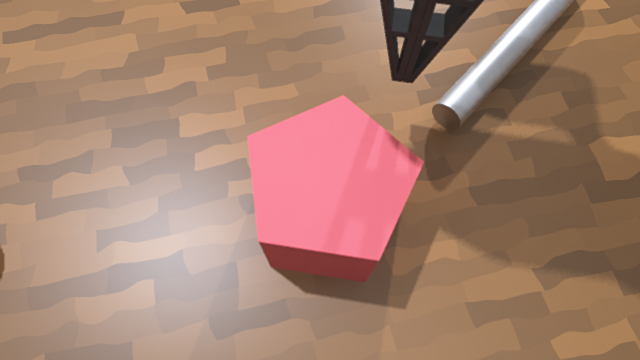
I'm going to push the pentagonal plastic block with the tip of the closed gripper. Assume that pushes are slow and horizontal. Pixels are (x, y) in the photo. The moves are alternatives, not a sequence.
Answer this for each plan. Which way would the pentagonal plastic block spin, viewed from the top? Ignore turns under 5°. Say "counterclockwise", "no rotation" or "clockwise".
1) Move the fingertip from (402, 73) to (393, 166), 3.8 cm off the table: clockwise
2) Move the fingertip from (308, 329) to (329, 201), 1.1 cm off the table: no rotation
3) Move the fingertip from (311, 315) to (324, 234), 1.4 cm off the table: no rotation
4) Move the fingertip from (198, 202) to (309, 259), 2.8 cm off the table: counterclockwise
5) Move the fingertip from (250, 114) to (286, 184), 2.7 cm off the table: counterclockwise
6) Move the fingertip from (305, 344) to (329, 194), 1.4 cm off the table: no rotation
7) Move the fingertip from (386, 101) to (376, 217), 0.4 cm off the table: clockwise
